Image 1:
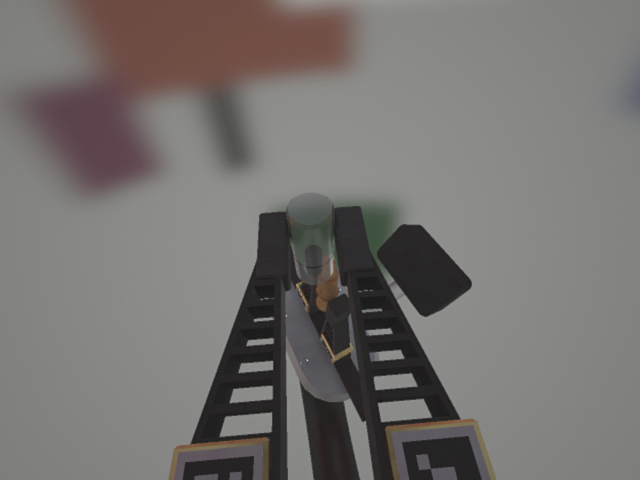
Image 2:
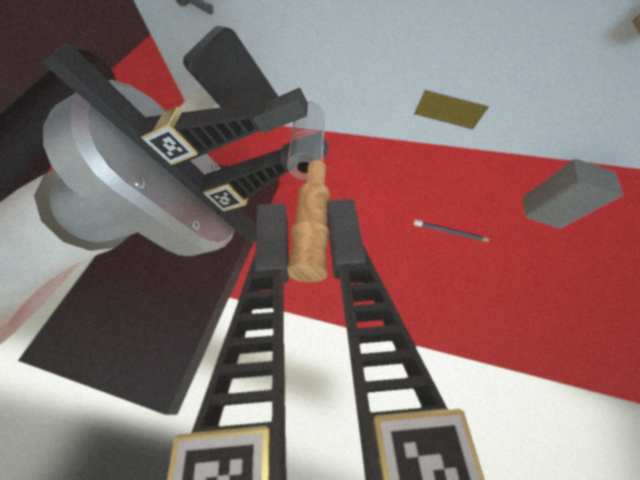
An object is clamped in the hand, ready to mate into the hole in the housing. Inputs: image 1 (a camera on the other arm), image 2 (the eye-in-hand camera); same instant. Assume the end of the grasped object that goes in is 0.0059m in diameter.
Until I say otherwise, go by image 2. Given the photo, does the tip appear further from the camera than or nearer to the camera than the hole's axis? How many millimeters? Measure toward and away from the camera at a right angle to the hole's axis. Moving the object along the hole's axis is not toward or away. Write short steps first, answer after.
Image 2: tip at [317, 166], hole at [304, 167]
Image 1: tip at [328, 260], hole at [314, 268]
Let g be the gap along the axis, d the offset away from image 2's camera, and s the offset to the right in image 2
s ≈ 4.5 mm
In image 2 it looks -0.9 mm out along the axis: 0.68 g + 0.73 d - 0.02 s = -0.9
In image 1 it looks 6.2 mm across the axis (right is positive): -0.88 d - 0.48 s = 6.2
Solving: g = 9.0 mm, d = -9.5 mm
=> Nearer, 9.5 mm
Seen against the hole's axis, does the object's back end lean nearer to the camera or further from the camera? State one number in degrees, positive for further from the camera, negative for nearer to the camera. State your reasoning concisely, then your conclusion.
If it were straight, the object would be seen about 43° from end-on
It's seen about 45° from end-on
Its back end leans 45 - 43 = 2° further from the camera, so its tip points nearer to the camera
=> 2
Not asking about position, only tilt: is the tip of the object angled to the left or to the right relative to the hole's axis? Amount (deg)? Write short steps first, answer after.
Tip at [317, 166]
30 mm back along its center line: [309, 241]
If it were straight, that would be at [312, 239]
The difference has a component of 2.7 px to the left
At about 3.46 px/mm, that's 2.7 / 3.46 = 0.8 mm
Its back end leans asin(0.8 / 30) = 2° that way, so its tip points to the right
=> Right, 2°
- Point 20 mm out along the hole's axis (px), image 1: [316, 291]
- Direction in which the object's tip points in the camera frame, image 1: [0.00, -0.62, -0.79]
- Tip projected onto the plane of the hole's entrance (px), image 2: [318, 149]
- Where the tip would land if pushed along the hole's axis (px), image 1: [328, 248]
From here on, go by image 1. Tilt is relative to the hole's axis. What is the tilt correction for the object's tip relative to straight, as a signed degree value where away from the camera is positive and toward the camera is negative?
-3°
